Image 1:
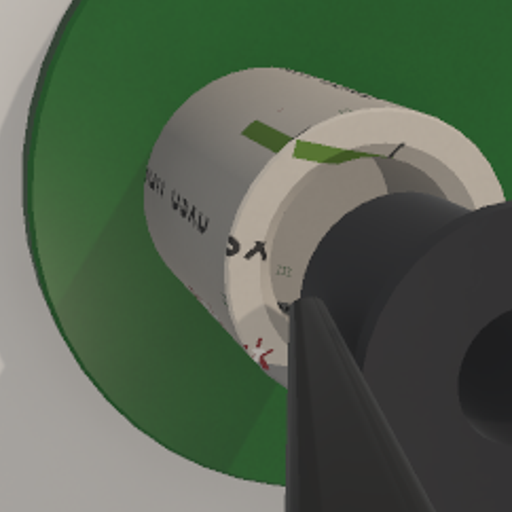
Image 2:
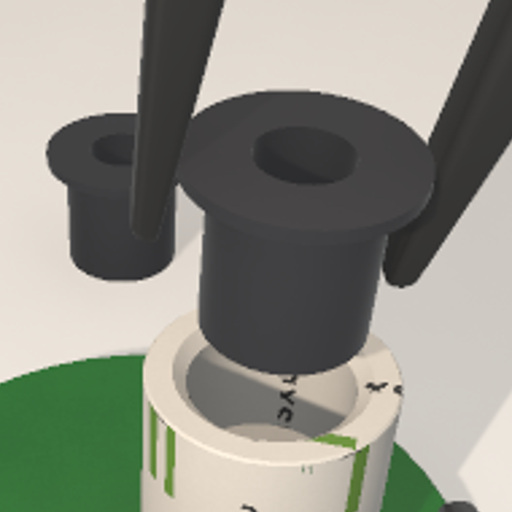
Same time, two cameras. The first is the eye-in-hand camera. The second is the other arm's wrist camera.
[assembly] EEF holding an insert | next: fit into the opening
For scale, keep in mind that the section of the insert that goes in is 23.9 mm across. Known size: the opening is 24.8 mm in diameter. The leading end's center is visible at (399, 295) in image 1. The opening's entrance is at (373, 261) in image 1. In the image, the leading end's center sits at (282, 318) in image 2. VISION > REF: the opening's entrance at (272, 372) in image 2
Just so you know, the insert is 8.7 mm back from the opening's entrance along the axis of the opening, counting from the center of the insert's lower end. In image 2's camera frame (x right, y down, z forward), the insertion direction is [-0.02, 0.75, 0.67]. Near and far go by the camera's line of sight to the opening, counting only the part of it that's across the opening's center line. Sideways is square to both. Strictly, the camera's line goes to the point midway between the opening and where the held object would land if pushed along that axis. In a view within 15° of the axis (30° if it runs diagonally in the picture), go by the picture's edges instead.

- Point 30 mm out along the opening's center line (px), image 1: (508, 349)
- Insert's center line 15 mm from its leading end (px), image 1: (464, 337)
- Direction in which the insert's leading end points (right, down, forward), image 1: [-0.23, -0.20, 0.95]
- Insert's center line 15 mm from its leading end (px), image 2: (294, 229)
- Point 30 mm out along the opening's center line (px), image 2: (291, 191)
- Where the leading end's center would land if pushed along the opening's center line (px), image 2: (277, 366)
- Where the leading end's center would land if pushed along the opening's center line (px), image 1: (366, 273)

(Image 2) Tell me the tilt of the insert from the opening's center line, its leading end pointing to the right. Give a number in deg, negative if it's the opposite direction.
-1

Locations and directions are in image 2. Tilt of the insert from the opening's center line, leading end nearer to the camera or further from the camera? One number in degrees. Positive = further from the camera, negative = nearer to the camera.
2

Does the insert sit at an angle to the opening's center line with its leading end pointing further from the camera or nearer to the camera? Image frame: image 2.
Further

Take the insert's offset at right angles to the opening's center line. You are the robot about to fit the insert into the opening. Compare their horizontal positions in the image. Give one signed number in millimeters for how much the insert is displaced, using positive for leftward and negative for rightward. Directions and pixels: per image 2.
-0.6 mm

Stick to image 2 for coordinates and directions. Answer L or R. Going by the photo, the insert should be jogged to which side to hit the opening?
L

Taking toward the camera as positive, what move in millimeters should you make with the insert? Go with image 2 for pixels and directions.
1.5 mm

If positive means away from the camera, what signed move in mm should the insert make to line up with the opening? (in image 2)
-1.5 mm
